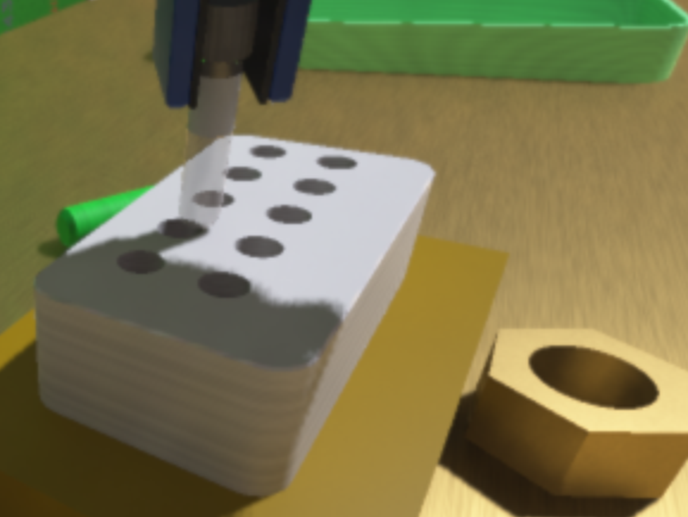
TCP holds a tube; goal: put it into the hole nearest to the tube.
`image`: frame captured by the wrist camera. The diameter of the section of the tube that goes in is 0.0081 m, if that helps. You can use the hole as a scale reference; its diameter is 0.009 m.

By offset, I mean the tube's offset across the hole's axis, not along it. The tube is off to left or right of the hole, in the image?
Right

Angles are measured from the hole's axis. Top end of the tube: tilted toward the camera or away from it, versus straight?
Toward

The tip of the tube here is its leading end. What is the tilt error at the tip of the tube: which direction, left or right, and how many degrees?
Left, 2°

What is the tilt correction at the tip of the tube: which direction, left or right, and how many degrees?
Right, 2°
